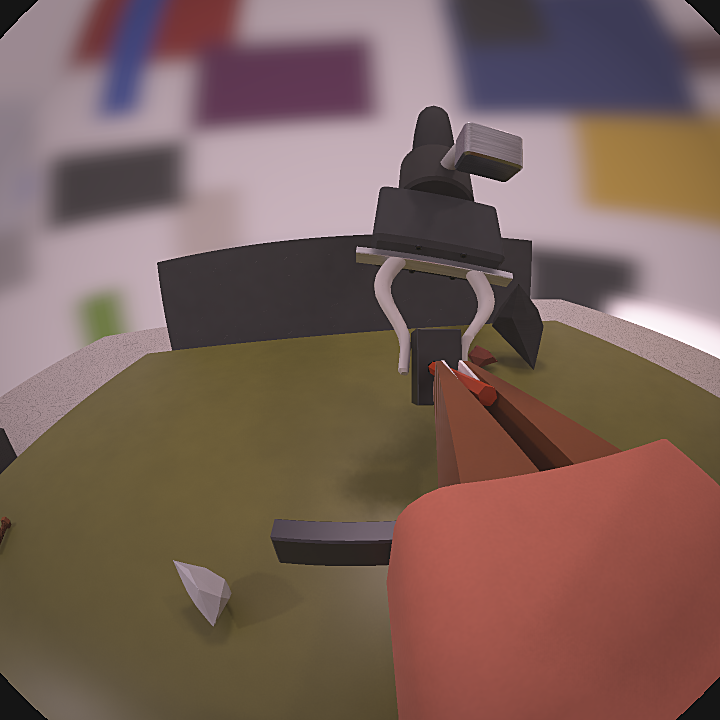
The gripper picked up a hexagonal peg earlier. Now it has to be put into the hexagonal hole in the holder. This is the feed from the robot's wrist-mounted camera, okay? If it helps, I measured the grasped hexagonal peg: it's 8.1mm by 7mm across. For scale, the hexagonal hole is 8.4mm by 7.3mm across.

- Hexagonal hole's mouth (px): x=434, y=368
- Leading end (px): x=434, y=368
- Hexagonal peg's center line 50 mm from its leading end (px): x=464, y=383
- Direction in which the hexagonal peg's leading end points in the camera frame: [-0.02, -0.10, 1.00]
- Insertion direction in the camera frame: [-0.02, 0.07, 1.00]
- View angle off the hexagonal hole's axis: 15.0°
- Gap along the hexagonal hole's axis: 1 mm
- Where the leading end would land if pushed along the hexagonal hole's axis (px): x=434, y=368

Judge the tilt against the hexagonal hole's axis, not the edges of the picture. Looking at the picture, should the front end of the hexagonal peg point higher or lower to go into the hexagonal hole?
lower

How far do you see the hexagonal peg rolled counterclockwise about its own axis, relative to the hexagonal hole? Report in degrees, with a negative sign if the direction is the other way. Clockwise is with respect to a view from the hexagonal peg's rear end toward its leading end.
19.0

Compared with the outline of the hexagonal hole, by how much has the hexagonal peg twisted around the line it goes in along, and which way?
Anticlockwise, 19.0°.
